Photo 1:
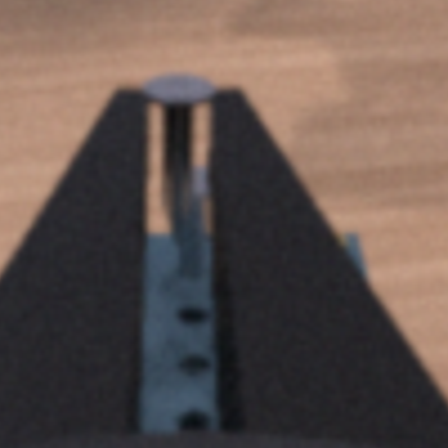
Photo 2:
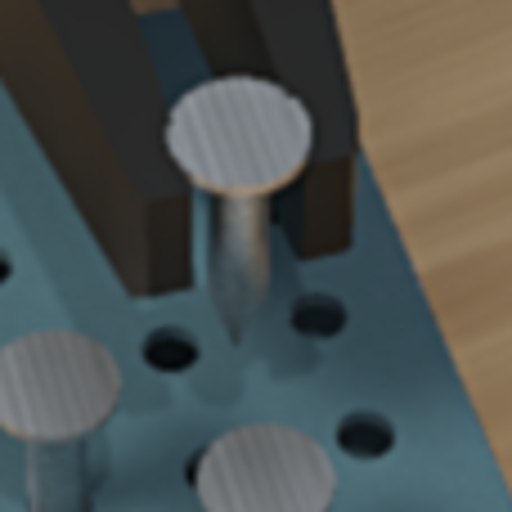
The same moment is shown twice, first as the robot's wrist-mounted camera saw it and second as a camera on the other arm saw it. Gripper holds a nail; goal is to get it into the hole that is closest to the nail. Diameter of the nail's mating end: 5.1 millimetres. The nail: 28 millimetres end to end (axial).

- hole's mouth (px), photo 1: (192, 315)
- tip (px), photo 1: (177, 245)
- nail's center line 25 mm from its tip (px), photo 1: (178, 106)
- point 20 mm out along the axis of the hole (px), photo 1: (192, 213)
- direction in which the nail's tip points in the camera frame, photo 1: [-0.01, 0.91, 0.42]
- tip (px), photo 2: (237, 343)
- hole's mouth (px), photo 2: (214, 470)
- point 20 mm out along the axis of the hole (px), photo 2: (217, 337)
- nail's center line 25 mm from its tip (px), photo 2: (239, 158)
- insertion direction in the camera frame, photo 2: [-0.05, 0.60, 0.80]
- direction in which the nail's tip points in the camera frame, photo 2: [-0.04, 0.59, 0.81]
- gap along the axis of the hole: 15 mm
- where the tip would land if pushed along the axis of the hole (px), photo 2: (234, 444)
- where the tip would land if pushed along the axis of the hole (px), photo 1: (177, 322)

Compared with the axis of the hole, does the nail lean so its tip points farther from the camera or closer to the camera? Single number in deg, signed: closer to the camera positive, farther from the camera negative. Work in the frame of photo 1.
1

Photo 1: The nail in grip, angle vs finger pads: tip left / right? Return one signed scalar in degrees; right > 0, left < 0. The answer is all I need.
0

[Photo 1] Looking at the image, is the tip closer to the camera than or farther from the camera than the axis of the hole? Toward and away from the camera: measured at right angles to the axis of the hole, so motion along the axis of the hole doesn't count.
closer

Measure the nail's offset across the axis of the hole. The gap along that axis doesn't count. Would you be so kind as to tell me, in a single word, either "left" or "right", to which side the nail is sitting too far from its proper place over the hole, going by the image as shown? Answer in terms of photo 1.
left
